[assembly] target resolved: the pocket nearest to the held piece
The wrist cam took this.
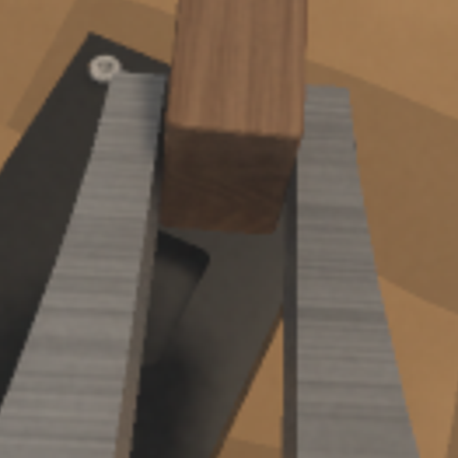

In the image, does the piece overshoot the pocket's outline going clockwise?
No.
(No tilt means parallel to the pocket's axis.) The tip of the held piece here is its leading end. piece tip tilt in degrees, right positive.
-2.6
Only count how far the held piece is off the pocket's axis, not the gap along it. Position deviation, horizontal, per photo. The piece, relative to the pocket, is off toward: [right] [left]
Right
